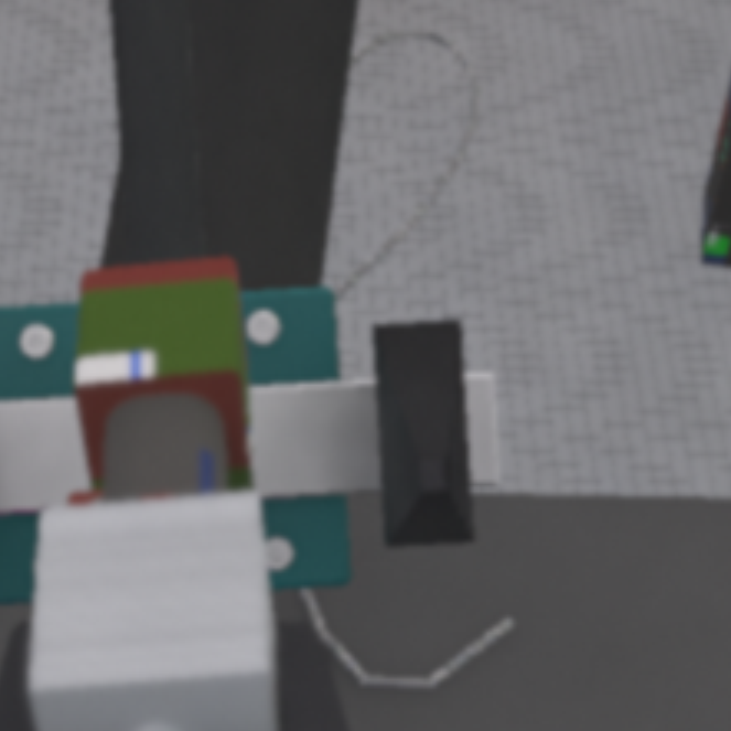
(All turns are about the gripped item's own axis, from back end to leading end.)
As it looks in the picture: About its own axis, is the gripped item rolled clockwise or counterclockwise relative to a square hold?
Counterclockwise
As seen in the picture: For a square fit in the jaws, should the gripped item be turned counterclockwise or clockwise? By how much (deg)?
6° clockwise
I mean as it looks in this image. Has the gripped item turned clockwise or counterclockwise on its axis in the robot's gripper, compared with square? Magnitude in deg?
6° counterclockwise
